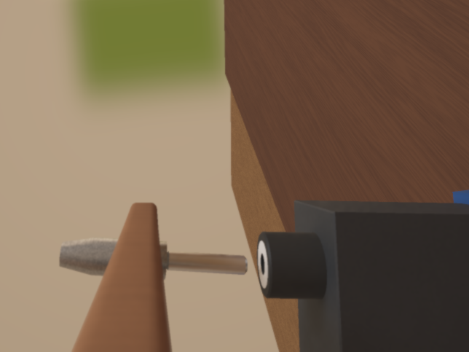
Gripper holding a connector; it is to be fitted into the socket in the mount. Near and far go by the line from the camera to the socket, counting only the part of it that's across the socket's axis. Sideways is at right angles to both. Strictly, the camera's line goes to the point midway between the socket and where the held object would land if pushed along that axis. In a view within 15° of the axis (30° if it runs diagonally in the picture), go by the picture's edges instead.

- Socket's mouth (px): (262, 264)
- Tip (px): (246, 265)
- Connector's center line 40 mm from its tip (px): (65, 254)
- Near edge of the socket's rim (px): (264, 264)
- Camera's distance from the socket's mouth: 11.0 cm
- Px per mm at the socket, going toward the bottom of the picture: 5.0
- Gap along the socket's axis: 3.2 mm
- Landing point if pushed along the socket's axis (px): (260, 265)

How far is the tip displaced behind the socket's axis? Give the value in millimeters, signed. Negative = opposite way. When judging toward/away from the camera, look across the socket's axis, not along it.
2.5

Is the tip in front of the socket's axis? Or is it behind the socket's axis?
Behind

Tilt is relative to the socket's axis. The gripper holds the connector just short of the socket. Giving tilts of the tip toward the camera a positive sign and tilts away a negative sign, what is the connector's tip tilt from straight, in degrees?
-4°

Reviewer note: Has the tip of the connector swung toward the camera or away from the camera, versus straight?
The tip has swung 4° away from the camera.

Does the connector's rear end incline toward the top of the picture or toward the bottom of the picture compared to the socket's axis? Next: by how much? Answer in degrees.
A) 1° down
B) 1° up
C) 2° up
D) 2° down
C
